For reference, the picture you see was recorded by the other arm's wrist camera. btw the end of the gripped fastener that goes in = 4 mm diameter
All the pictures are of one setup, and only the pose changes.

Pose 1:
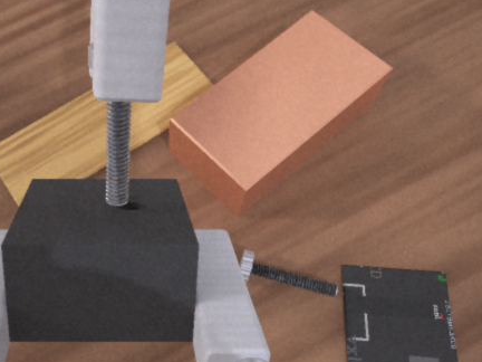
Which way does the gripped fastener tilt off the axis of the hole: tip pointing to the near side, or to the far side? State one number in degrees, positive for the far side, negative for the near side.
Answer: 10
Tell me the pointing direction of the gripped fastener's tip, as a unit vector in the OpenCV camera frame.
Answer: [-0.02, 0.85, 0.53]

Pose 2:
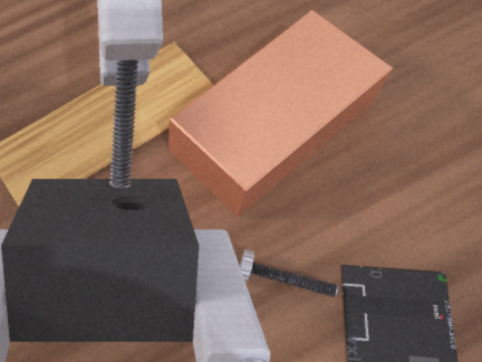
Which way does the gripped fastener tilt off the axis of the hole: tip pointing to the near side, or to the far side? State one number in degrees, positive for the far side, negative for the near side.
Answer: 0
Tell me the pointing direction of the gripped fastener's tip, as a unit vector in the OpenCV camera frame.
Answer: [-0.05, 0.93, 0.37]

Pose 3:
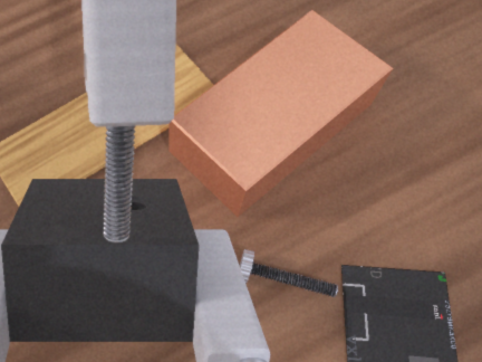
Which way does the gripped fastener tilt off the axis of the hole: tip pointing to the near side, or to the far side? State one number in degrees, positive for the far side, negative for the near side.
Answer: 9
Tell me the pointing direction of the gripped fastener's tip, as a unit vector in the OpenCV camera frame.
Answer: [-0.03, 0.86, 0.52]

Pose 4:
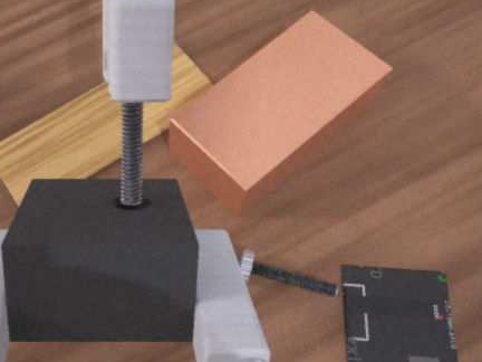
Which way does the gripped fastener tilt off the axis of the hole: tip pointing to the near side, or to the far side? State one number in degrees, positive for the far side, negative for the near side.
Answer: 0
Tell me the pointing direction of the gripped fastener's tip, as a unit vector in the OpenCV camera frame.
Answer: [0.00, 0.93, 0.37]
